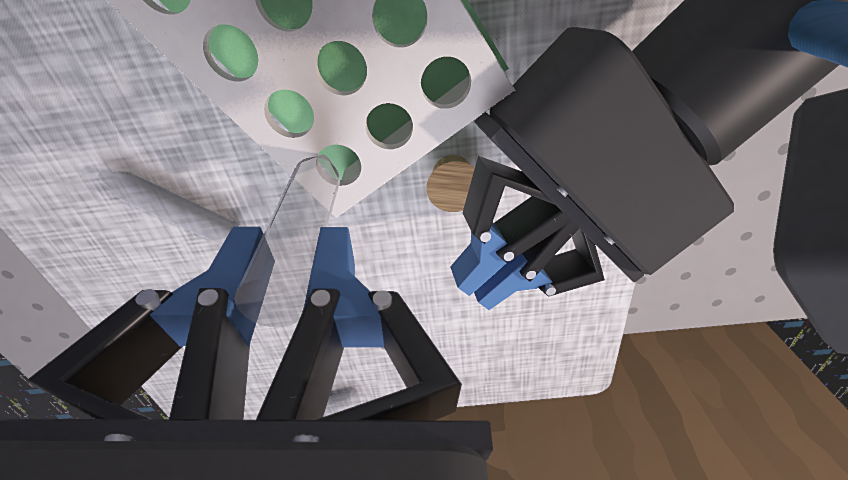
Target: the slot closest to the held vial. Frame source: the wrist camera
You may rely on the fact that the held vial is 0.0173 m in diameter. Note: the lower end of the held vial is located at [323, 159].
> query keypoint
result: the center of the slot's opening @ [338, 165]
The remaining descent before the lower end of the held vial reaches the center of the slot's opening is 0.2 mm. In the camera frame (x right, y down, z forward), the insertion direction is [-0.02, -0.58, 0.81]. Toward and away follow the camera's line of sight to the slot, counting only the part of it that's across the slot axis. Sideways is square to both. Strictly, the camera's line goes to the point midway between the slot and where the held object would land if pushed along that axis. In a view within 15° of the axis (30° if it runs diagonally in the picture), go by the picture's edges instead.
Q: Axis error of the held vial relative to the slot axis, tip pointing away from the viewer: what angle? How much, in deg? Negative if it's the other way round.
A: -1
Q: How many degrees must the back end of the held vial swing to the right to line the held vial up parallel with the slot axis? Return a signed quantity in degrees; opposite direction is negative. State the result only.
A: -1
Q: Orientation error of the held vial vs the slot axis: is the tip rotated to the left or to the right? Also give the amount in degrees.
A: Left, 1°
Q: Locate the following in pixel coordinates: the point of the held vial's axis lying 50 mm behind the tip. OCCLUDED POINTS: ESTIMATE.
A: [297, 232]
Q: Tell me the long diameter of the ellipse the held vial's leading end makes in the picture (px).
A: 11 px
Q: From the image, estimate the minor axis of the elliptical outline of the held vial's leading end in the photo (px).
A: 9 px
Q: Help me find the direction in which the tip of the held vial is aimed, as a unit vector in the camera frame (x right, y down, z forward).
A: [-0.02, -0.61, 0.80]
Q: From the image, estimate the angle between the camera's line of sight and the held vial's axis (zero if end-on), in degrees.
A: 29°
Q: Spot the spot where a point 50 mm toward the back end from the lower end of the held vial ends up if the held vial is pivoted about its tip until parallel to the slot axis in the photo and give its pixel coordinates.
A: [296, 228]
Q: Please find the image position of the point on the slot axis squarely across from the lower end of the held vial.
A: [338, 166]
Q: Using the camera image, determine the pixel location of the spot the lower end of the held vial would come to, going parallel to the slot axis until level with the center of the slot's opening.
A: [323, 159]
